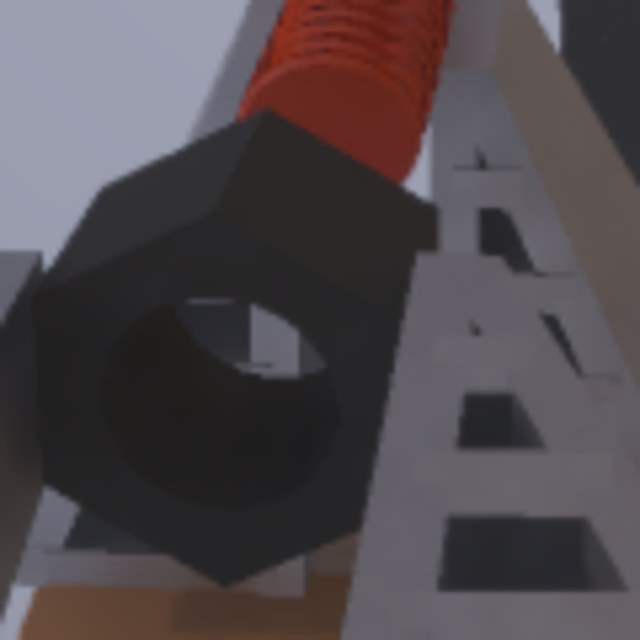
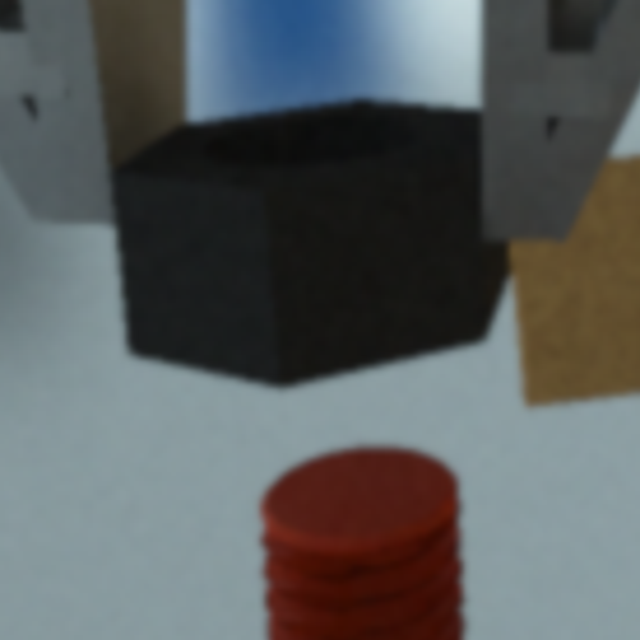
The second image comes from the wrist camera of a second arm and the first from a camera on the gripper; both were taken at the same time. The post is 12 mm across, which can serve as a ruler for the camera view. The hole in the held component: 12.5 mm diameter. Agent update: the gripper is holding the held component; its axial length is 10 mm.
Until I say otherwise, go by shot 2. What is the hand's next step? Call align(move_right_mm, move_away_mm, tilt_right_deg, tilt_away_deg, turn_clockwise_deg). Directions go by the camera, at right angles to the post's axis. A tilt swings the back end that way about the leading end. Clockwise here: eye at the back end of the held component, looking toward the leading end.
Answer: align(1.2, 1.2, 2, -3, 0)
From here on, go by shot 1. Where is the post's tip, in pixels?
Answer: [326, 141]
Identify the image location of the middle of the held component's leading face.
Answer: [272, 280]
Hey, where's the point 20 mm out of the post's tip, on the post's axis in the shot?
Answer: [250, 369]
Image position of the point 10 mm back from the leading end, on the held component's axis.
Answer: [220, 402]
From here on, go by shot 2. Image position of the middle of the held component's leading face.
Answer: [331, 315]
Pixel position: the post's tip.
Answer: [360, 489]
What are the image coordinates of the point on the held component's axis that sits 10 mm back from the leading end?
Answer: [318, 142]
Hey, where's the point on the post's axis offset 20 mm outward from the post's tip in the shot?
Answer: [346, 160]
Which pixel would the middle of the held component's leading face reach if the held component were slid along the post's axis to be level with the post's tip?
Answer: [340, 501]
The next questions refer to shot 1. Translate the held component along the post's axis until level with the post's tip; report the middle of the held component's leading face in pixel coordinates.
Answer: [313, 160]
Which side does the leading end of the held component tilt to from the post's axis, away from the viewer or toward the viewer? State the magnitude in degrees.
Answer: 1.9 deg away
